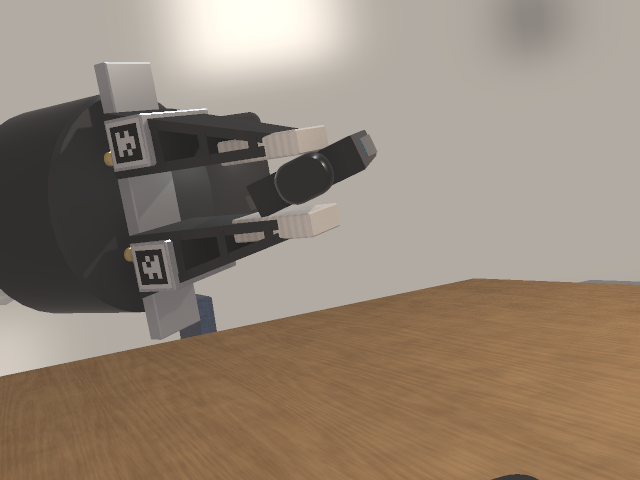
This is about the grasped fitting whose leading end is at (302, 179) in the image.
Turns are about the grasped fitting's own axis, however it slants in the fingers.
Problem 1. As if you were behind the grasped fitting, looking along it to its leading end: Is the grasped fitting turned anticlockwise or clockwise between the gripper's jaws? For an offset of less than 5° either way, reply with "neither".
Clockwise

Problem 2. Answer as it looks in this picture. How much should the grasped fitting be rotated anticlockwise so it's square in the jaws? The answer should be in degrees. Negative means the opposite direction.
-17

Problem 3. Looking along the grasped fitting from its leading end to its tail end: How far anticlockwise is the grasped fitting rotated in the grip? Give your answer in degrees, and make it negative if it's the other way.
+17
